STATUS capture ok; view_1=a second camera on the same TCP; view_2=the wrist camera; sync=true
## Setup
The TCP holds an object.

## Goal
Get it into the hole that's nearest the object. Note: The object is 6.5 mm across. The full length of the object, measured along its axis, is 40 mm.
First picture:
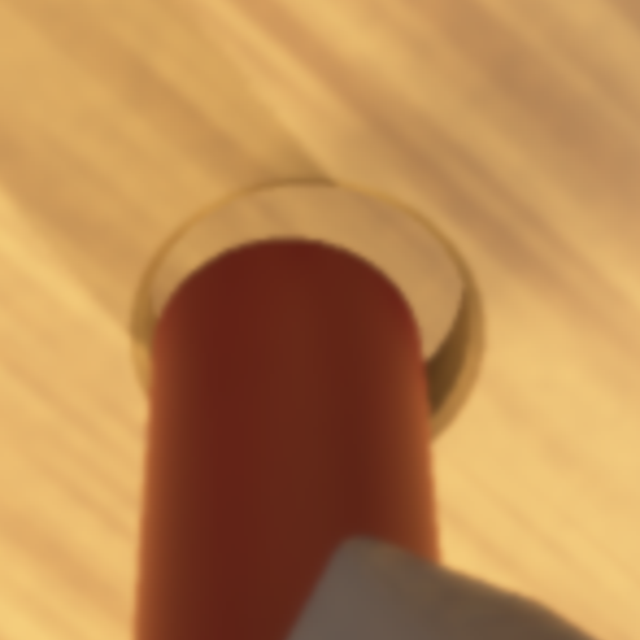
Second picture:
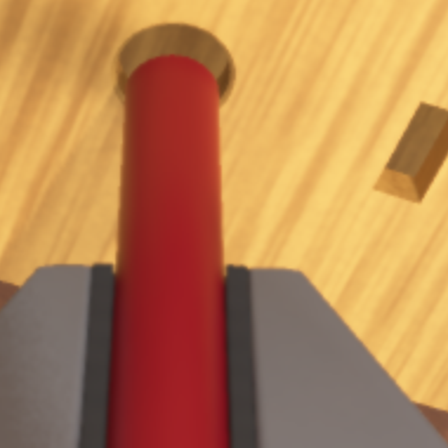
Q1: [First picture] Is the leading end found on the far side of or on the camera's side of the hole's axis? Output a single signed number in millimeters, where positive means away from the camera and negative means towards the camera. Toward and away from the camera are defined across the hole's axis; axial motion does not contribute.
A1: -0.3
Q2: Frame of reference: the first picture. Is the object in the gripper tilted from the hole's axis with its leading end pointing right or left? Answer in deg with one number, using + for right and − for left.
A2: 0
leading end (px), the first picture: (287, 356)
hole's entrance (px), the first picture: (307, 337)
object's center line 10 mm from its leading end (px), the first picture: (289, 592)
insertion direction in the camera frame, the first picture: [0.00, -0.48, 0.88]
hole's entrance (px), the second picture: (173, 75)
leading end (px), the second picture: (171, 94)
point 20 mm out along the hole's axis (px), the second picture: (171, 262)
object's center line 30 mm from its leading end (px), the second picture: (168, 409)
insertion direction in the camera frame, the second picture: [0.02, -0.51, 0.86]
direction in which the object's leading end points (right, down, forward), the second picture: [0.02, -0.50, 0.86]
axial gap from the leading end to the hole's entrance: 1.5 mm
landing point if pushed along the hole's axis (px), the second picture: (171, 82)
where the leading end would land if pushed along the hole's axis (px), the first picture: (287, 326)
